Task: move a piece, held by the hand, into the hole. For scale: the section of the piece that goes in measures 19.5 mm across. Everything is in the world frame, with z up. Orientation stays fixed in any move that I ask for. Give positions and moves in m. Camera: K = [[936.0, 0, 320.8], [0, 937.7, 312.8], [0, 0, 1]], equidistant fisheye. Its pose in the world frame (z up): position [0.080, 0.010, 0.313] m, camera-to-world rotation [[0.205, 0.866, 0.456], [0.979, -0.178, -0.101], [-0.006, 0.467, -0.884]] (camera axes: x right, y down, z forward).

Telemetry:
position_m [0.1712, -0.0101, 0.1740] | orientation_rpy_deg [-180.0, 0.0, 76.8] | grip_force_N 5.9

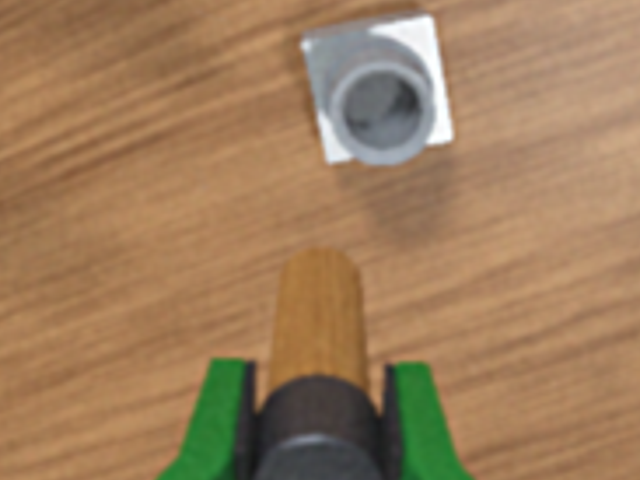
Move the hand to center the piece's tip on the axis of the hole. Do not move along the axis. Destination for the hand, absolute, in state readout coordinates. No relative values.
[0.1547, 0.0117, 0.1740]
